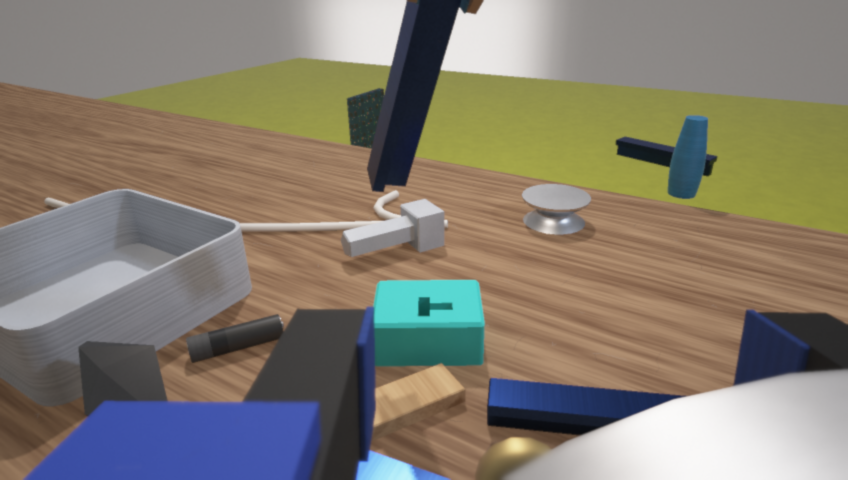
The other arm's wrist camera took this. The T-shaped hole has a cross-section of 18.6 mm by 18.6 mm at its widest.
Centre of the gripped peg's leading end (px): x=386, y=182
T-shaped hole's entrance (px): x=435, y=306
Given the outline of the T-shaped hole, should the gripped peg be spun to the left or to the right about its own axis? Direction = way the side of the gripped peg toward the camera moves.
Left
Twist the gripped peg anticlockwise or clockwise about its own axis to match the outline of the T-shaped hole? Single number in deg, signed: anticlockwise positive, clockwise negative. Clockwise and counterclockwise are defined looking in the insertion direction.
-15
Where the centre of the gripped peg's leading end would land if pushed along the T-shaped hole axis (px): x=393, y=298
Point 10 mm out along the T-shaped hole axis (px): x=435, y=290
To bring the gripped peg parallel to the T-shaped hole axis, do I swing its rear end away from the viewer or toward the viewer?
Away
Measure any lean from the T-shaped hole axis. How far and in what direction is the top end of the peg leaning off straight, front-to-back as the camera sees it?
15° toward the camera
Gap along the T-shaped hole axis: 68 mm
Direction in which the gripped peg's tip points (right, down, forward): [-0.26, 0.73, 0.64]
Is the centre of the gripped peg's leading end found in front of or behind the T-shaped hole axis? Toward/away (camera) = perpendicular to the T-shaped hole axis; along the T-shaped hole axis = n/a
Behind
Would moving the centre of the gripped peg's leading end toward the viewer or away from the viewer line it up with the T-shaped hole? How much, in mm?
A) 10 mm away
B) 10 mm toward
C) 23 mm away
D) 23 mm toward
B
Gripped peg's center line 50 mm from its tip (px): x=411, y=91
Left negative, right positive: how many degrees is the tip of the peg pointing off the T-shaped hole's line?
-16°
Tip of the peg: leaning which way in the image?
Left
